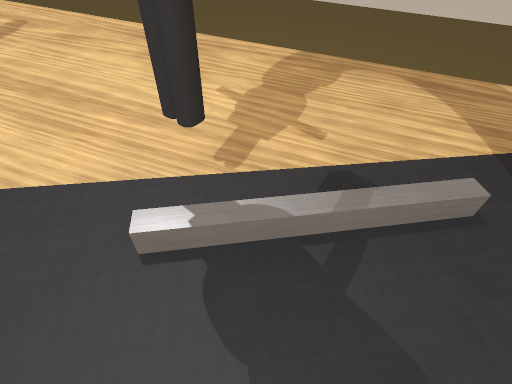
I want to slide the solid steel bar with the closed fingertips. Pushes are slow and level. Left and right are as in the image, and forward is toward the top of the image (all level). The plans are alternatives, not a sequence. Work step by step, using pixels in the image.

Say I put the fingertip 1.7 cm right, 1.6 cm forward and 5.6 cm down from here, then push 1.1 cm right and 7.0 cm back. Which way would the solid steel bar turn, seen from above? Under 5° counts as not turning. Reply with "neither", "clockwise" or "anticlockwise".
Center of mass: (317, 213)
Path: (221, 172) to (231, 254)
Looking along the push, its line passes 5.9 cm right of the center of mass.
Pushing on the right turns it counterclockwise.
Answer: anticlockwise

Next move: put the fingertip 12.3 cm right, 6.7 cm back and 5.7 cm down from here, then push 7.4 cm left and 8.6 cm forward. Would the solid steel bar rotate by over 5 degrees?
Center of mass: (317, 213)
Path: (402, 279) to (265, 171)
Looking along the push, its line passes 0.2 cm right of the center of mass.
The fingertip meets that side 32° from head-on, so it slides along it, and the force ends up right of the center of mass.
That turns it counterclockwise.
Answer: Yes.
